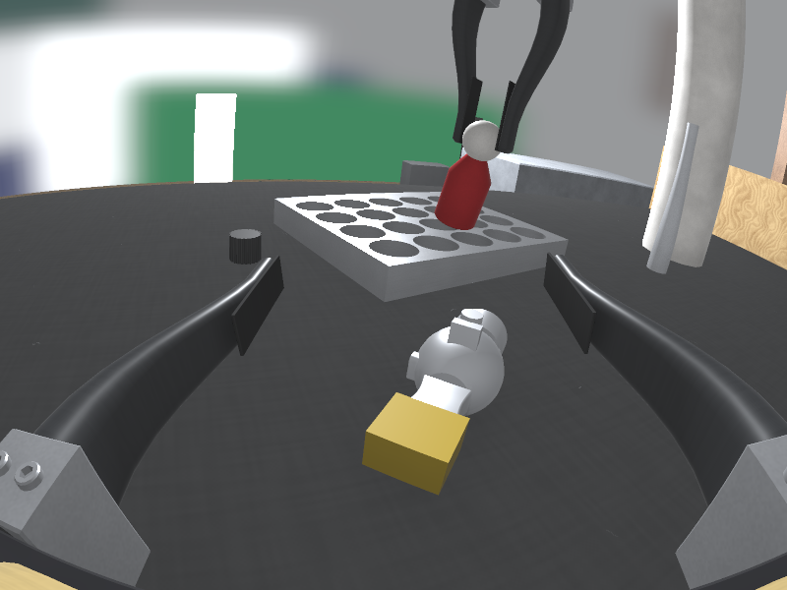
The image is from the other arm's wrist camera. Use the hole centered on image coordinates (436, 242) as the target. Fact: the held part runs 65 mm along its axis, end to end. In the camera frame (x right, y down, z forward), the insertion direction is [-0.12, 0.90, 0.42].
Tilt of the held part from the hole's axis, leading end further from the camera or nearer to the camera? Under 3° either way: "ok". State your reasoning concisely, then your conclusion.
If it were straight, the held part would be seen about 77° from end-on
It's seen about 64° from end-on
Its top leans 77 - 64 = 13° nearer to the camera, so its leading end points further from the camera
Answer: further
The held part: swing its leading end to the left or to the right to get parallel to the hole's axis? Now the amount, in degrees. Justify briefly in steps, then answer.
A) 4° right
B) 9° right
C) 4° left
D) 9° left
Leading end at (454, 218)
50 mm back along its center line: (481, 146)
If it were straight, that would be at (467, 139)
The difference has a component of 13.8 px to the right
At about 1.71 px/mm, that's 13.8 / 1.71 = 8.1 mm
Its top leans asin(8.1 / 50) = 9° that way, so its leading end points to the left
Answer: B
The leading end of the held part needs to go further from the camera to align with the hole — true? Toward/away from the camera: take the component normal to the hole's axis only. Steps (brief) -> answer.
Leading end at (454, 218), hole at (436, 242)
Gap along the axis ≈ 11.0 mm
Pushed straight in, it lands at (451, 235)
Its miss has a component of 10.0 px further from the camera
Scale that way ≈ 0.46 px/mm
Offset = 10.0 / 0.46 = 21.7 mm
Answer: no
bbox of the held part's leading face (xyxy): [435, 208, 473, 230]
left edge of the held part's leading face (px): (435, 212)
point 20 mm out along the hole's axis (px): (441, 209)
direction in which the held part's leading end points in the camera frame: [-0.24, 0.75, 0.62]
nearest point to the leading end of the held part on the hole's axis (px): (439, 225)
